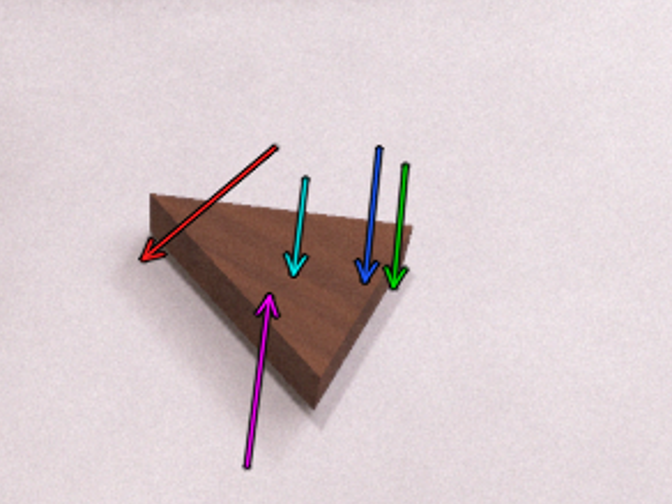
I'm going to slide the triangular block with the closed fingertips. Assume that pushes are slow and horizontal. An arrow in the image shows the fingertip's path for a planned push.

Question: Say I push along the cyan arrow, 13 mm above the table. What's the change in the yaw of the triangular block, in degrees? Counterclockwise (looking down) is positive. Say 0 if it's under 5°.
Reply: 0
